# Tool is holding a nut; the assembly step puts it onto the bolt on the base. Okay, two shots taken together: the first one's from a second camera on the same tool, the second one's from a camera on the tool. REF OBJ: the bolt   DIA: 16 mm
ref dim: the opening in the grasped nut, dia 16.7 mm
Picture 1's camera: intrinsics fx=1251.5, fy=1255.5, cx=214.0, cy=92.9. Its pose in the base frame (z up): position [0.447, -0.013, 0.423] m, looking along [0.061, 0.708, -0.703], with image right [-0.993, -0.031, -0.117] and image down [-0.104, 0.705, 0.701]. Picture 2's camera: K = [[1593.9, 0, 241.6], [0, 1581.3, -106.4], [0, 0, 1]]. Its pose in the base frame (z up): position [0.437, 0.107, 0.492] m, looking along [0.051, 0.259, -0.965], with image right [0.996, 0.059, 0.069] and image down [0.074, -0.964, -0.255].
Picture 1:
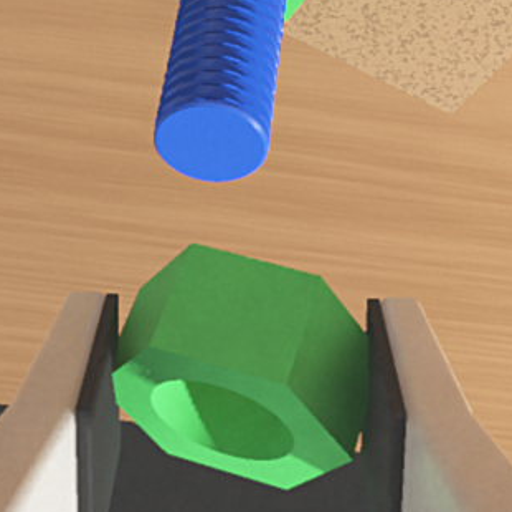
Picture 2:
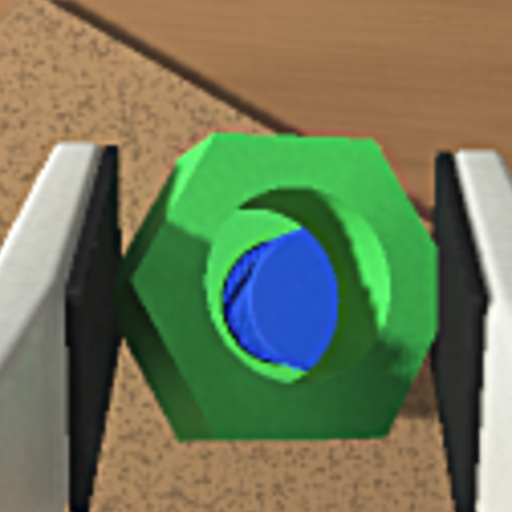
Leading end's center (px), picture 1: [258, 318]
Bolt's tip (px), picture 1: [209, 145]
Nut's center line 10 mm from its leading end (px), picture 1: [232, 393]
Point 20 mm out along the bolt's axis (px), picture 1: [190, 266]
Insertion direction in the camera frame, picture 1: [0.12, -0.70, 0.70]
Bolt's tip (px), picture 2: [316, 299]
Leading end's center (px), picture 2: [254, 297]
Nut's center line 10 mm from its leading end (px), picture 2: [286, 287]
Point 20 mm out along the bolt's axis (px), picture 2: [340, 297]
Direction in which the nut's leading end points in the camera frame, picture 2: [-0.28, 0.33, 0.90]
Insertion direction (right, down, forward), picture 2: [-0.07, 0.25, 0.96]
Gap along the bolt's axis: 27 mm
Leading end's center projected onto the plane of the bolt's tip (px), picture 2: [235, 299]
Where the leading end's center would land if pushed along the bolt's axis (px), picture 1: [277, 149]
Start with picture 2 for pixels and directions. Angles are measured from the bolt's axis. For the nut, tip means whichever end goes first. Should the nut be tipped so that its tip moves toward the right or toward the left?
Its tip should move toward the right.
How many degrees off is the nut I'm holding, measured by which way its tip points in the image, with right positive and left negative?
-12°
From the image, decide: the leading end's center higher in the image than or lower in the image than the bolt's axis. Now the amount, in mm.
0 mm
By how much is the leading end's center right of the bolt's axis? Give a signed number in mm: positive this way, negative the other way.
-9
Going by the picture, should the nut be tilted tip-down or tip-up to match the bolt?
tip-up
